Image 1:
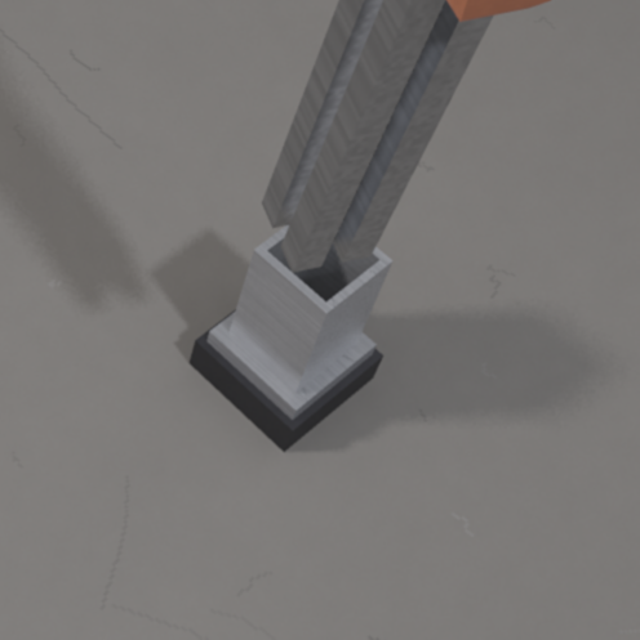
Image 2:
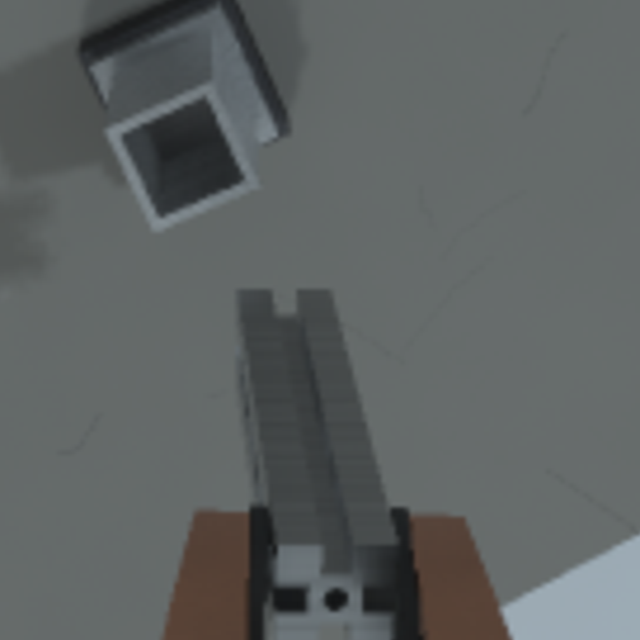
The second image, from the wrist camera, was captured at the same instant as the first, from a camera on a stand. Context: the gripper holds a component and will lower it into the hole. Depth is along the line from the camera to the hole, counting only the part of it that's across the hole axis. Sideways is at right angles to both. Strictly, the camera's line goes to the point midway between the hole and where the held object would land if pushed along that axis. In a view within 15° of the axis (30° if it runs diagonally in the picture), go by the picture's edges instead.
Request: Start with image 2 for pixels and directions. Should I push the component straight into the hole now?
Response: No. Tilt the component's tail end 3 degrees left, pivoting on its leading end. Roll it 25 degrees counterclockwise, as seen from its tail end. Shift the component 10.5 mm left and 11.4 mm towards the camera. Then slide it straight in.
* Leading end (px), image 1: (315, 229)
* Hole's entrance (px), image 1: (323, 255)
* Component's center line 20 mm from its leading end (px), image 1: (362, 124)
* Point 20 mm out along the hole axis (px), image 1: (357, 162)
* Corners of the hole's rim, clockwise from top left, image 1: (266, 250), (321, 209), (380, 259), (326, 302)
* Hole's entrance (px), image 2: (182, 158)
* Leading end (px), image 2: (282, 334)
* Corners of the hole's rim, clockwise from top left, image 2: (118, 135), (206, 95), (246, 181), (159, 219)
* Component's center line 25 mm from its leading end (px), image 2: (301, 431)
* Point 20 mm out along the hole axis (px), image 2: (180, 220)
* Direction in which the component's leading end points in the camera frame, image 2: [-0.05, -0.47, 0.88]
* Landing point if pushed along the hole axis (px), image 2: (276, 252)
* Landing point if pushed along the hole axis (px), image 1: (277, 338)
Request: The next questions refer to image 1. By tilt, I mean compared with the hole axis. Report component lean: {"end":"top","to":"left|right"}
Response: {"end":"top","to":"right"}
